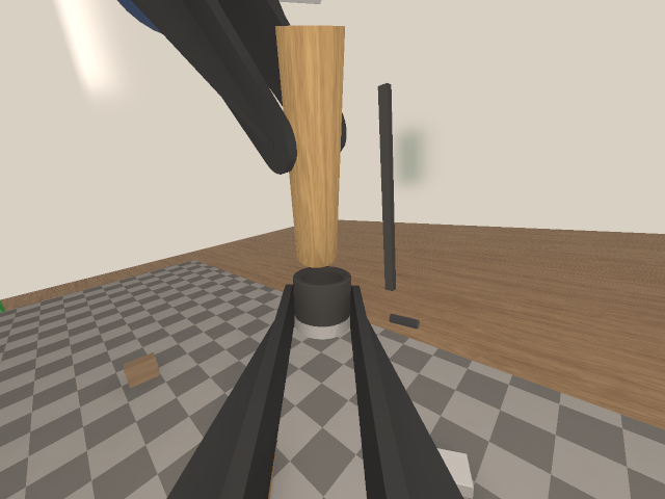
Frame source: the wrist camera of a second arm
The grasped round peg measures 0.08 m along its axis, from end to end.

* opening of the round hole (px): (322, 274)
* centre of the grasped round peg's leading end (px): (316, 254)
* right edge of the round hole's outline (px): (343, 274)
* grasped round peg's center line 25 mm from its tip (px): (315, 207)
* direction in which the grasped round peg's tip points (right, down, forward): [0.00, 0.76, 0.65]
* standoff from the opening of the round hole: 6.8 mm
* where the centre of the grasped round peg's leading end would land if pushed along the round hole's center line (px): (316, 268)

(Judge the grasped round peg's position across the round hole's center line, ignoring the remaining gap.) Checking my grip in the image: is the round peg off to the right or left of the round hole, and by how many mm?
Left, 2.3 mm

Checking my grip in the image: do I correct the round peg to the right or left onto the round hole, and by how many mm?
Right, 2.3 mm

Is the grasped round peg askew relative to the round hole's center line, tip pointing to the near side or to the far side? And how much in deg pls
far side, 24.7 degrees

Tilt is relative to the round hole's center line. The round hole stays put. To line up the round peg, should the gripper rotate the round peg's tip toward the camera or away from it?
Rotate the tip 24.7° toward the camera.

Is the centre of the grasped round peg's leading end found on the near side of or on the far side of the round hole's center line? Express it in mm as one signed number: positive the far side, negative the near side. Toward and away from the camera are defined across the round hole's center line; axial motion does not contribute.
9.4

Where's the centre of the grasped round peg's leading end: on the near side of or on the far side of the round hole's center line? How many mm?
far side, 9.4 mm
